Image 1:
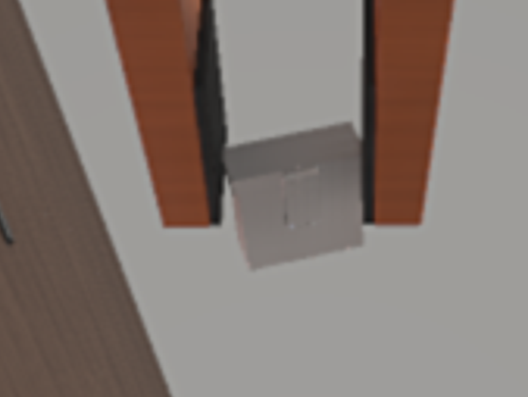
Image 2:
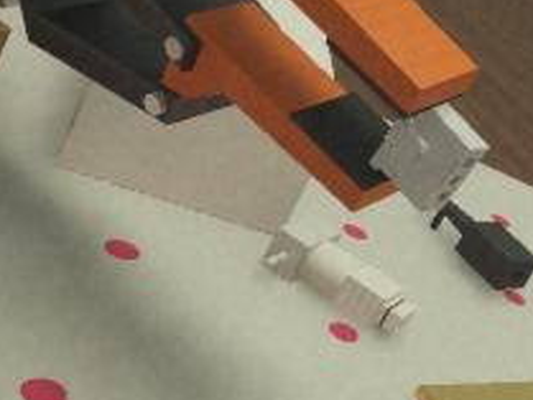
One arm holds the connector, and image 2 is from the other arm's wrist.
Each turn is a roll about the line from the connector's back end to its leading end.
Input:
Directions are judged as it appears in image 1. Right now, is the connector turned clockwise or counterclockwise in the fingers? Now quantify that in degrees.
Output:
15° counterclockwise

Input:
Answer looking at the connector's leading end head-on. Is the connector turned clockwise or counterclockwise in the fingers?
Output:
Clockwise
